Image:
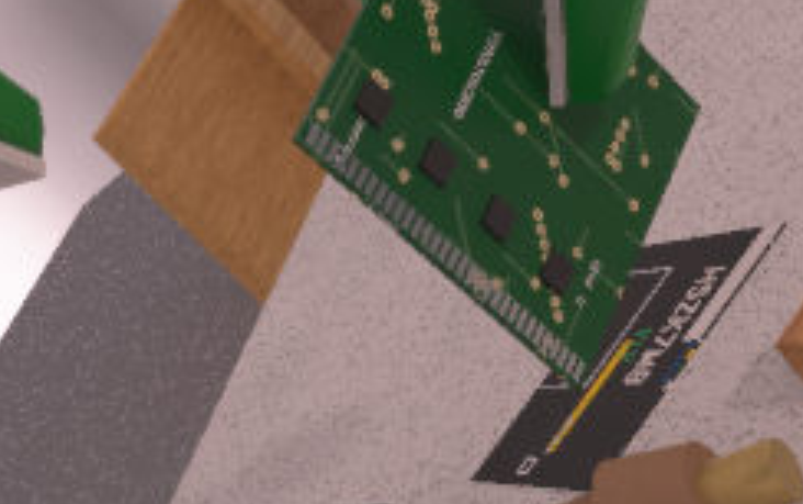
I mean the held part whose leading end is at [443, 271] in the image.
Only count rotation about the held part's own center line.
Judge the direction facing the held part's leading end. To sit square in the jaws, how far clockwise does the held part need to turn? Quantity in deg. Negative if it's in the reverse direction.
28

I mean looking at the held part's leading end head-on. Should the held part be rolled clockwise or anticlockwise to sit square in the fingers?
clockwise

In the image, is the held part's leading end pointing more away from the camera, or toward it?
toward
